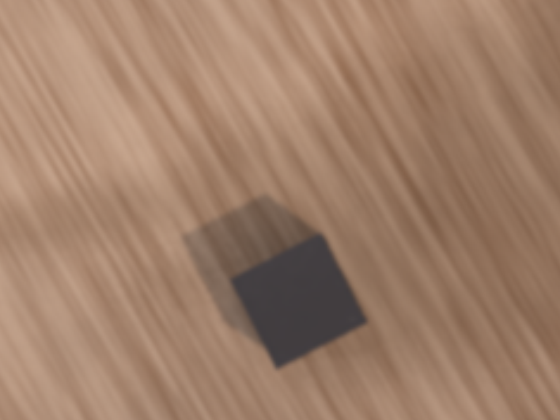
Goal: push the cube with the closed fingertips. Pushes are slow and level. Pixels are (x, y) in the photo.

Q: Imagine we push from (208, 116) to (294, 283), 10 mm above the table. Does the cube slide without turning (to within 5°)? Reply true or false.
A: true

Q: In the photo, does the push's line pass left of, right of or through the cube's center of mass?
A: Through it
